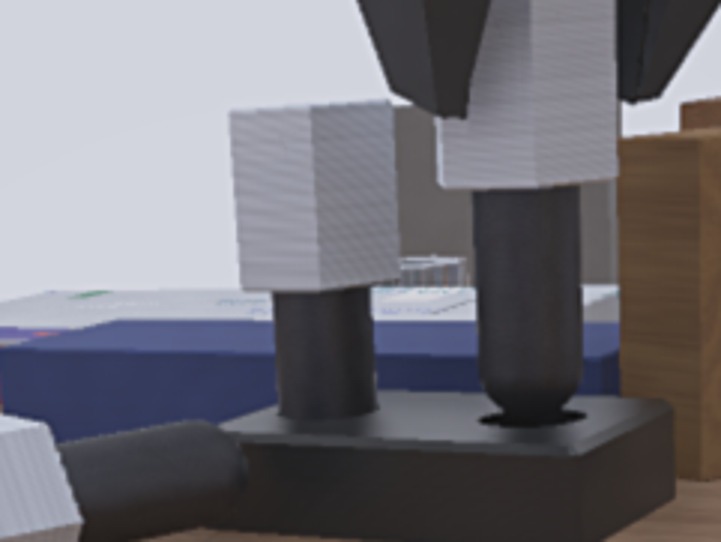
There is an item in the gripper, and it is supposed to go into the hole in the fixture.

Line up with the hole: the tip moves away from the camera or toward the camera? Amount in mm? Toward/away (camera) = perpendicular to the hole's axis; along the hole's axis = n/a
Unclear from this view: somewhere between 7.0 mm toward and 6.0 mm away. A closer look or another angle would help.

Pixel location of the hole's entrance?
[532, 418]

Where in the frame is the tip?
[532, 417]

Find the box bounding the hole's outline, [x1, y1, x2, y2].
[477, 408, 587, 428]

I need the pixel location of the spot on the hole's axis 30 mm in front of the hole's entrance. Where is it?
[526, 244]

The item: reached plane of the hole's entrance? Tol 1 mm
yes

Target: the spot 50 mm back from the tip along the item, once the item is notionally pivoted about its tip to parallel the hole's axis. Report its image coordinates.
[522, 122]

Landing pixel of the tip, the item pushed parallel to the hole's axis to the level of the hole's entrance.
[532, 418]

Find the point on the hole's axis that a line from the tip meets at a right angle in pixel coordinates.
[532, 417]
